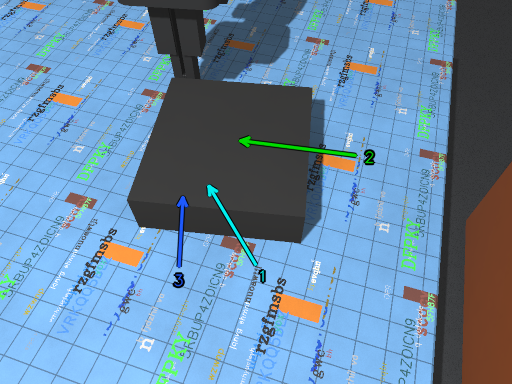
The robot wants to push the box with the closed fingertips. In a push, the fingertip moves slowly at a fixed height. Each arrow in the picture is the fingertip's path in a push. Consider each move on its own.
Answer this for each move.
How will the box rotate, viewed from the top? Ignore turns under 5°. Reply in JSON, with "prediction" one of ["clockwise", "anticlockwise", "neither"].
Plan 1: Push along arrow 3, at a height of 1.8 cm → {"prediction": "clockwise"}
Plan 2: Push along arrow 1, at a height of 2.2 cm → {"prediction": "clockwise"}
